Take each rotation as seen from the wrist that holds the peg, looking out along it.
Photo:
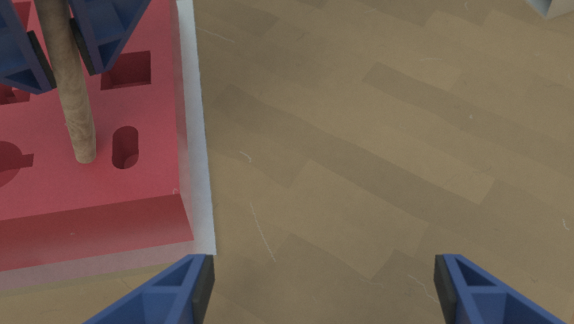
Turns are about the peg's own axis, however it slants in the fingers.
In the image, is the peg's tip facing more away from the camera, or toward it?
Away

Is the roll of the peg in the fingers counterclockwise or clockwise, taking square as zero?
Clockwise

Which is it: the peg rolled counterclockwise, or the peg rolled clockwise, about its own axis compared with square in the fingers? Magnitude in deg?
Clockwise, 17°
